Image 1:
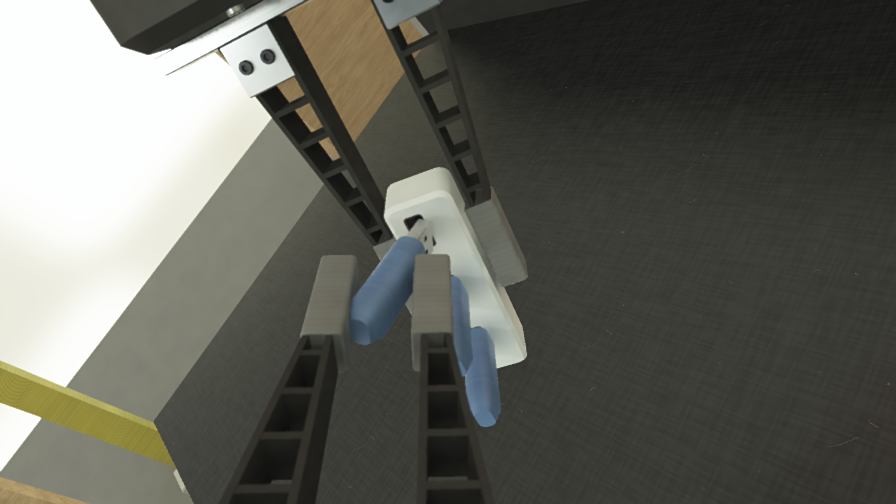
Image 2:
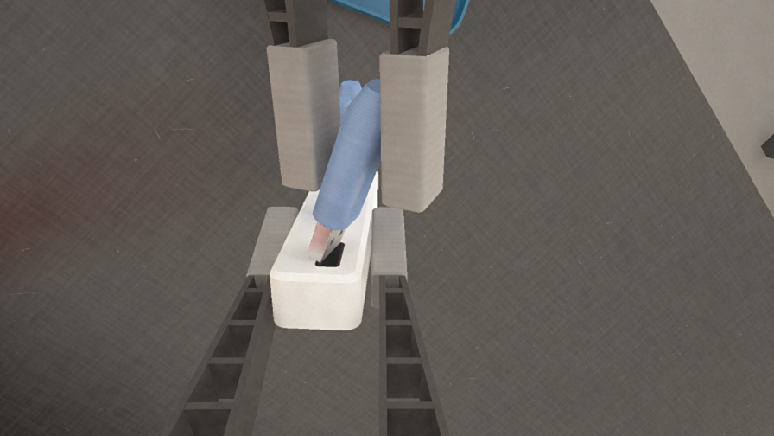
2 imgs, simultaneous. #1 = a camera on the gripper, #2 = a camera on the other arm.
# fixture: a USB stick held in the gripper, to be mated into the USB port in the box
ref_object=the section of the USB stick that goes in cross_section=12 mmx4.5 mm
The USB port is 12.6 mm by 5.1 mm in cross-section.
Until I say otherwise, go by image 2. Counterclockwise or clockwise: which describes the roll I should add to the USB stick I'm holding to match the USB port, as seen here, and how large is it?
Counterclockwise, 19°.

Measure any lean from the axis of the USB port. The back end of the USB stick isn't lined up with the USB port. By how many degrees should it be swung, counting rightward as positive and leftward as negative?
-17°

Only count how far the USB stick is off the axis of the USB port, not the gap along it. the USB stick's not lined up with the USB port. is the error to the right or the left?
to the left

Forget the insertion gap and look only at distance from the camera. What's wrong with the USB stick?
Too far from the camera.

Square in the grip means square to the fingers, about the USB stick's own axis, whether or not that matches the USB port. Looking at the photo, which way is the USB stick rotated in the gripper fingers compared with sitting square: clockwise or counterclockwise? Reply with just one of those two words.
counterclockwise

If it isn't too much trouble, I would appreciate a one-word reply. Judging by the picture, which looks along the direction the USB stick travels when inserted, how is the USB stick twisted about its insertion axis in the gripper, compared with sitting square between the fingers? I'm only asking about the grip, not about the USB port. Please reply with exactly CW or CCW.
CCW

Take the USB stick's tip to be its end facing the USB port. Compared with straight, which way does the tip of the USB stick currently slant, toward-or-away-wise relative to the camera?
Away from the camera
